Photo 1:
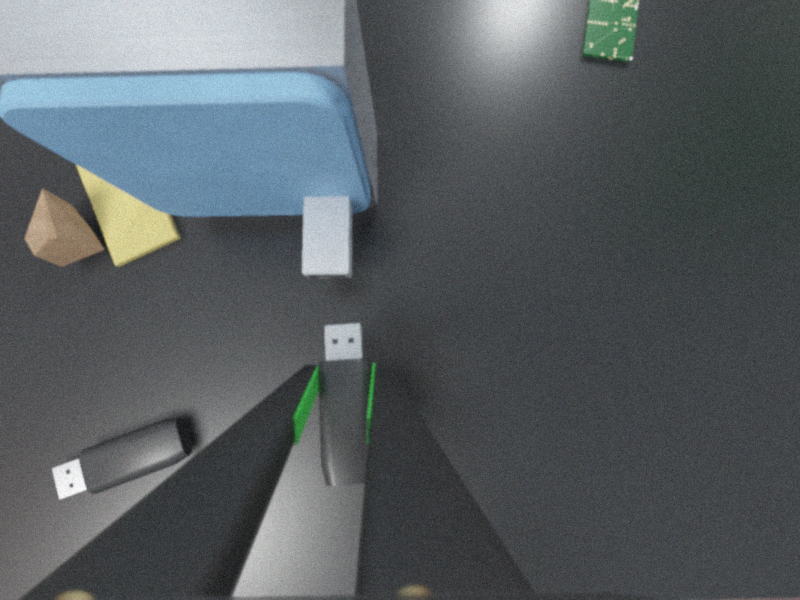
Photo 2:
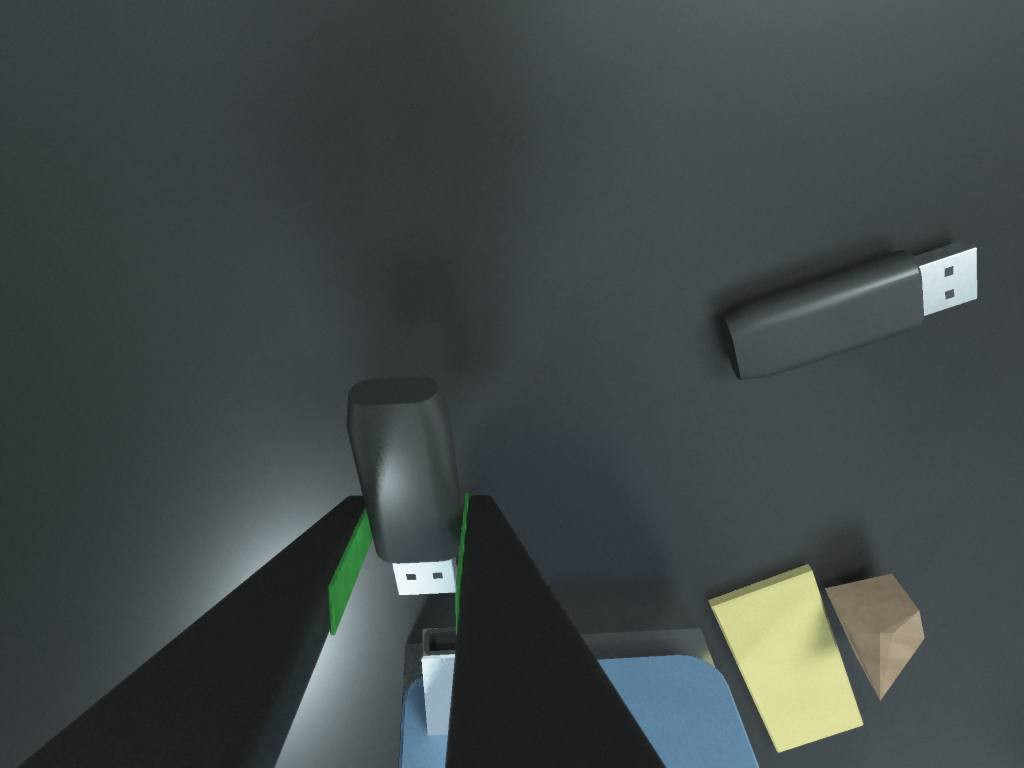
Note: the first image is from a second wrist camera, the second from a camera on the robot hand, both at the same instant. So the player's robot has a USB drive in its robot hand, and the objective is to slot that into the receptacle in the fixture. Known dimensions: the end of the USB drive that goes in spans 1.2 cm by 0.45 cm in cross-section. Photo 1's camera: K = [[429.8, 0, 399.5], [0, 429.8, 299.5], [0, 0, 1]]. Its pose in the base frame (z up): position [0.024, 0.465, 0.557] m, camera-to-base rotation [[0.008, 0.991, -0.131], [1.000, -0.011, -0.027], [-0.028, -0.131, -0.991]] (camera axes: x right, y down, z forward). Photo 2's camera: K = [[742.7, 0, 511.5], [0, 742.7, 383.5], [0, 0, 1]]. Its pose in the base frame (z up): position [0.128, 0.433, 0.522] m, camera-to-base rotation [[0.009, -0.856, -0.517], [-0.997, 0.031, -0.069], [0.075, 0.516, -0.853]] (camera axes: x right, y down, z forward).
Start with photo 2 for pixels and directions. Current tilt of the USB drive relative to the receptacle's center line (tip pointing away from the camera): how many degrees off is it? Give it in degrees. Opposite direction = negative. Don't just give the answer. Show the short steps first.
If it were straight, the USB drive would be seen about 44° from end-on
It's seen about 40° from end-on
Its back end leans 44 - 40 = 4° toward the camera, so its tip points away from the camera
So: 4

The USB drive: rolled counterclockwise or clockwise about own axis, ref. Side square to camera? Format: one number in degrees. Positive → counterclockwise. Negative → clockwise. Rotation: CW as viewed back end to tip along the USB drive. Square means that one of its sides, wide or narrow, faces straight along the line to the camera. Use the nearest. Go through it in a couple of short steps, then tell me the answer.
Across its tip, its midline runs from (399, 587) to (457, 584)
Square to the camera, that would run from (399, 592) to (457, 579)
So it's rolled about 12° clockwise
So: -12

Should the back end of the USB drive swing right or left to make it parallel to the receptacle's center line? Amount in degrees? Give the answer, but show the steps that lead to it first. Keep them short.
Tip at (428, 585)
50 mm back along its center line: (393, 391)
If it were straight, that would be at (414, 376)
The difference has a component of 21.1 px left
At about 5.99 px/mm, that's 21.1 / 5.99 = 3.5 mm
Its back end leans asin(3.5 / 50) = 4° that way, so its tip points right
So: right, 4°
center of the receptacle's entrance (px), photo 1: (327, 276)
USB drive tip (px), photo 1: (343, 325)
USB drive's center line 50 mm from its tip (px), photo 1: (349, 482)
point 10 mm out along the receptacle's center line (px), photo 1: (327, 305)
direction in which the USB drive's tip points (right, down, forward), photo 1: [-0.07, -0.97, 0.22]
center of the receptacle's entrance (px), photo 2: (457, 640)
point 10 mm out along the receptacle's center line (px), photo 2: (456, 608)
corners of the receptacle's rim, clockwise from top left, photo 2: (429, 632), (486, 629), (487, 648), (428, 651)
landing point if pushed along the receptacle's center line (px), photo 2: (432, 641)
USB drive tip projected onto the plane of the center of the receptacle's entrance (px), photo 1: (343, 276)
